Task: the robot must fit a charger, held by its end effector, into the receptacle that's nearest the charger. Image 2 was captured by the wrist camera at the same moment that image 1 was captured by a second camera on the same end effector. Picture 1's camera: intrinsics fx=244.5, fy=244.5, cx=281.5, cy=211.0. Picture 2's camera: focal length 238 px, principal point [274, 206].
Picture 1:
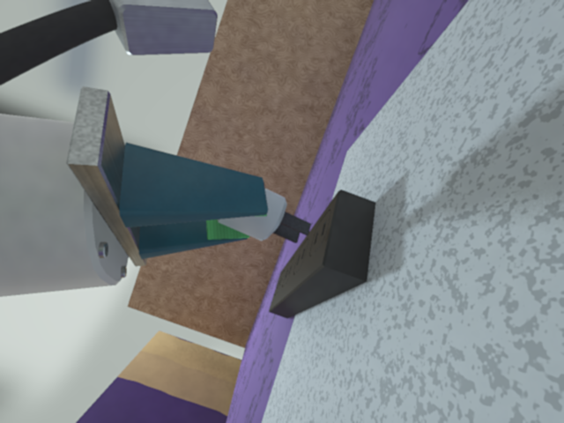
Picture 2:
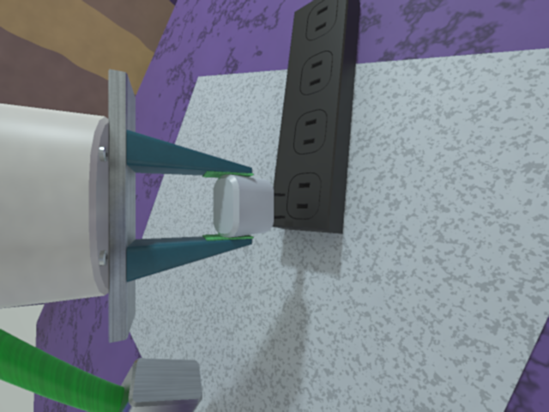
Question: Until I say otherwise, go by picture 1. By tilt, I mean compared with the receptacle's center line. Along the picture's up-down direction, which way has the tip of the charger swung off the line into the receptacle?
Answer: Downward
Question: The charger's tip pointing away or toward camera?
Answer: away
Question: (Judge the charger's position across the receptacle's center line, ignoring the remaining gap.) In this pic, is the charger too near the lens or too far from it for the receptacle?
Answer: Too near
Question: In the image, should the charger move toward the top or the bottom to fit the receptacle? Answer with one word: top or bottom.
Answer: top
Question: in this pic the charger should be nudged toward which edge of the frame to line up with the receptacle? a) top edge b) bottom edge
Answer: a
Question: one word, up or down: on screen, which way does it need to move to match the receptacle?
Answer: up
